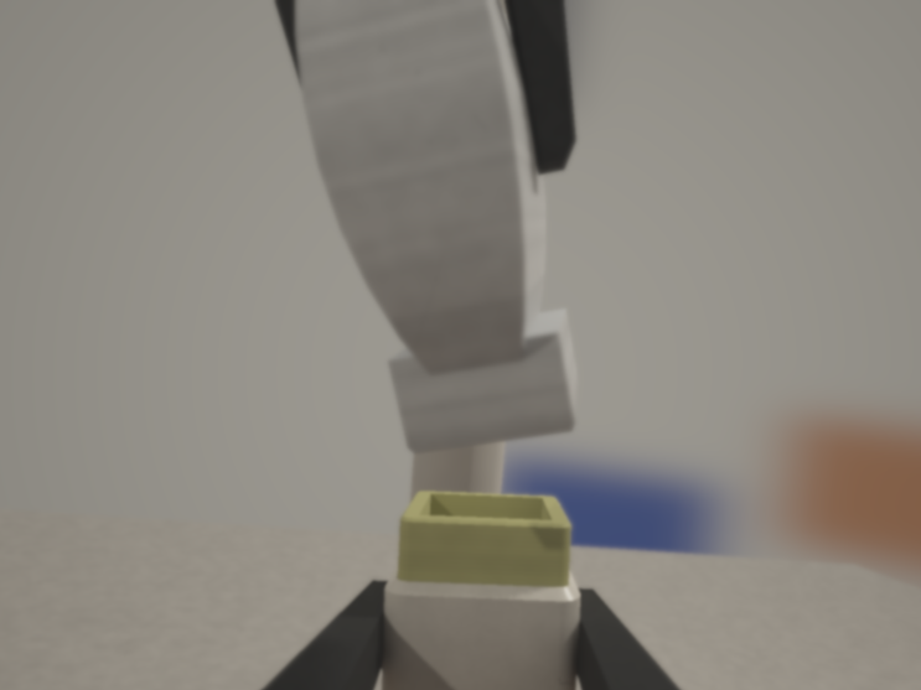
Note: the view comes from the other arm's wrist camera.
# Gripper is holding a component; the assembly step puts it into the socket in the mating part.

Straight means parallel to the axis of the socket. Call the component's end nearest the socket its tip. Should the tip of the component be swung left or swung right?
It should be swung left.
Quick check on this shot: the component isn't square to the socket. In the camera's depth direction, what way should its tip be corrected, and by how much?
Toward the camera, 12°
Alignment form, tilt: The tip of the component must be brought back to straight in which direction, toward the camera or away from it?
The tip must be brought back 12° toward the camera.
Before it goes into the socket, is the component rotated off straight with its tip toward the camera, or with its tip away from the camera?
It's rotated with its tip away from the camera.
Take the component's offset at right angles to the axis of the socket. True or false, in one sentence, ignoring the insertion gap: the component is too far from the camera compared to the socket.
False, it is not too far from the camera.
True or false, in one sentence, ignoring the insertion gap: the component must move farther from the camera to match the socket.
True, it must move farther from the camera.
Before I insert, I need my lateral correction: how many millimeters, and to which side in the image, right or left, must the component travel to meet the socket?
2 mm, left
